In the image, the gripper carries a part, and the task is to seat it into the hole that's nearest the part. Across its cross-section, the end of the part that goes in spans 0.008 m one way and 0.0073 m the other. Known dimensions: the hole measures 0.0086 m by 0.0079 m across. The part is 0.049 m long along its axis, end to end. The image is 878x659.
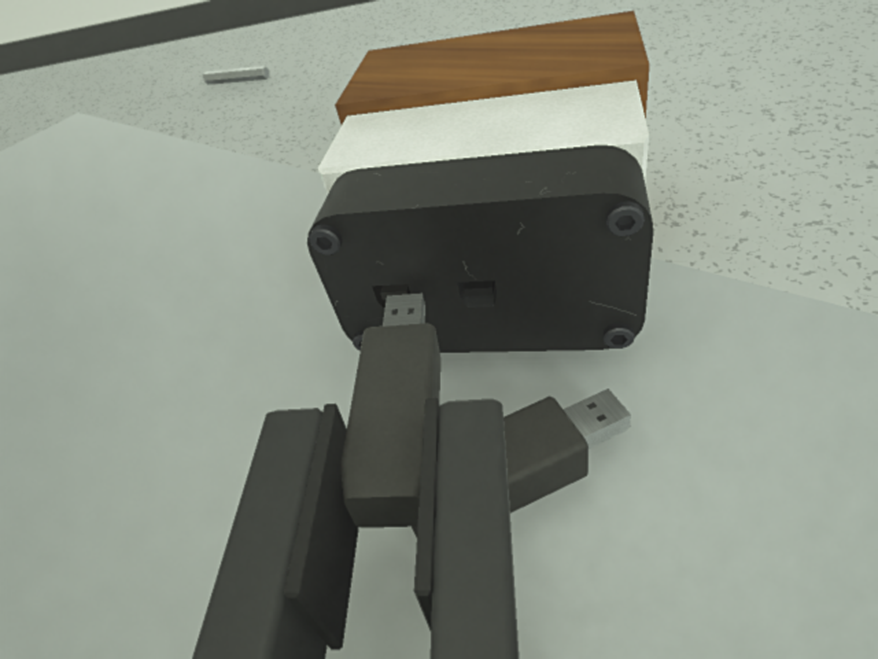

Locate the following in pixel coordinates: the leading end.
(407, 306)
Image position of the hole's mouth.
(393, 298)
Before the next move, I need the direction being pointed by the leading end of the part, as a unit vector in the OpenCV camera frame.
[0.03, -0.71, 0.71]
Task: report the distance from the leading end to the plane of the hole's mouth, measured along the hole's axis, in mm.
3.5 mm
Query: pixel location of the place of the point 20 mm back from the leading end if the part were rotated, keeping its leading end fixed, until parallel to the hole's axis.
(389, 374)
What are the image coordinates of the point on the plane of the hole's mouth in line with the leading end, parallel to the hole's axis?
(410, 295)
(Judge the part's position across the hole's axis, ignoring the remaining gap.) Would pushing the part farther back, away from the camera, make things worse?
No
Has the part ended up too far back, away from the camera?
No
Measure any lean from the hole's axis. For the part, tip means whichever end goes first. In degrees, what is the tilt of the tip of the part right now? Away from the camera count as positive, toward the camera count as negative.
+3°
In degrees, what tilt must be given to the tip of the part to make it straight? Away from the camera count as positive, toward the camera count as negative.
-3°
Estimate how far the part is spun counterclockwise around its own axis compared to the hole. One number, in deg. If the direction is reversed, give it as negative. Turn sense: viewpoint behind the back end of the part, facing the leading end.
-4
